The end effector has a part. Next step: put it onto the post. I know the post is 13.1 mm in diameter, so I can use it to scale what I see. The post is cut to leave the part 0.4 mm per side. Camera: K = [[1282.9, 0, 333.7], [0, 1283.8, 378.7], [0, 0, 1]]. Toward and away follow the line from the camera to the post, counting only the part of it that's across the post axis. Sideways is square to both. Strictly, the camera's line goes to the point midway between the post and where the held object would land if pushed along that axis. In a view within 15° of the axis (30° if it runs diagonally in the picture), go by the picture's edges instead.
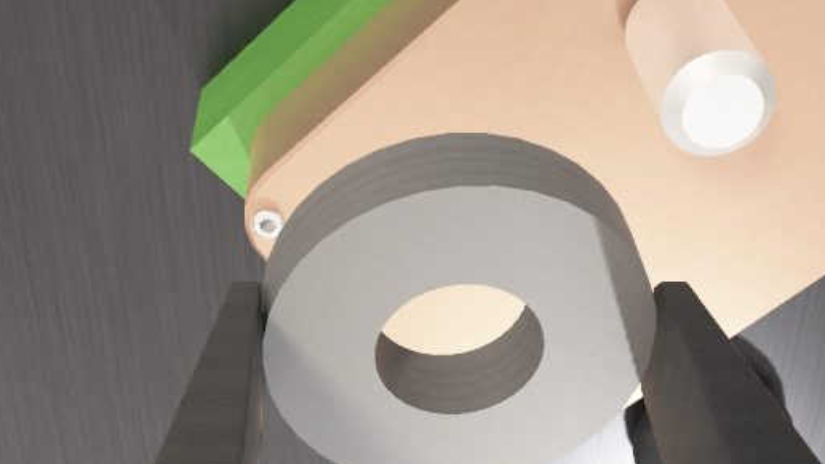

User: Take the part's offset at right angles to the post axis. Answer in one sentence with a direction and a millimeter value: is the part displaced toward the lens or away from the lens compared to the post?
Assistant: It is displaced 16.1 mm toward the lens.
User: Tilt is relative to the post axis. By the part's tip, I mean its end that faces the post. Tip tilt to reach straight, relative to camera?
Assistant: 5° away from the camera.
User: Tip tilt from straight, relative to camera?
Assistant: 5° toward the camera.
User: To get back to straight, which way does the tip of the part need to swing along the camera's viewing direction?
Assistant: Away from the camera
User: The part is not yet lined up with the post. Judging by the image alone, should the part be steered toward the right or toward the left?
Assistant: Toward the right
